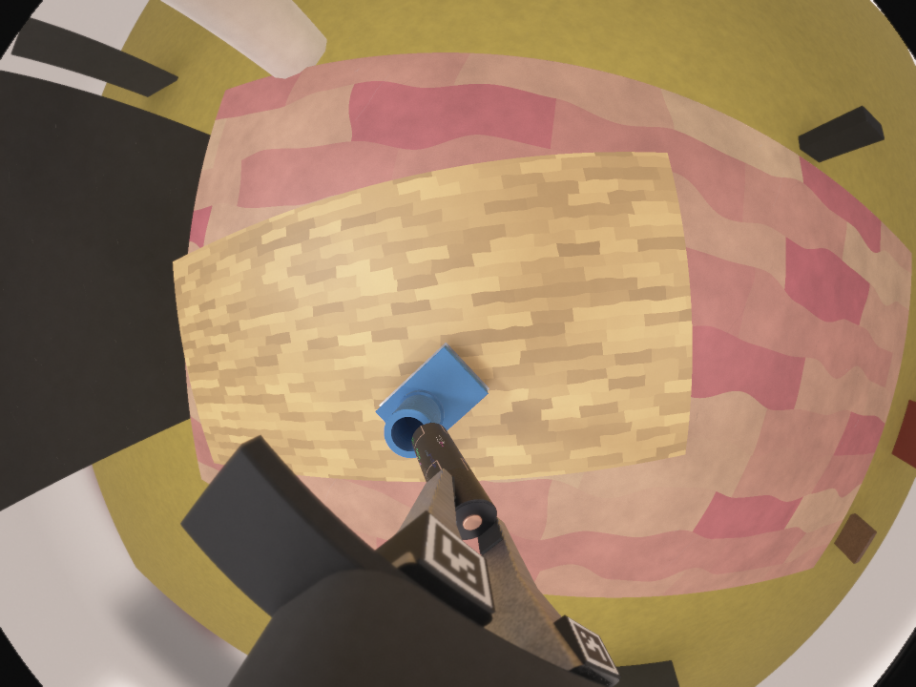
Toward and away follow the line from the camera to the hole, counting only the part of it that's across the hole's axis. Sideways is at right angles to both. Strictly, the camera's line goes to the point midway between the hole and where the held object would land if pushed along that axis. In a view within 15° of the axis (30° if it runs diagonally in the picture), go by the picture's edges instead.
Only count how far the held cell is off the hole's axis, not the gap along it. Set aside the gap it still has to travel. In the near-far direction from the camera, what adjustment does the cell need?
Move it farther from the camera.
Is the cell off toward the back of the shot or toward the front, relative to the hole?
Toward the front
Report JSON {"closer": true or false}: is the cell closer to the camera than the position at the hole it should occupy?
{"closer": true}
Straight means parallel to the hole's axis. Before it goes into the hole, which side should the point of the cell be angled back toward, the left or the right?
It should be angled back toward the right.
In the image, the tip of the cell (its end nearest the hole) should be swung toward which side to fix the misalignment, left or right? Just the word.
right
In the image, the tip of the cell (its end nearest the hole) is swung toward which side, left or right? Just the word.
left
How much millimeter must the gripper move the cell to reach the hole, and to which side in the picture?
12.2 mm to the left
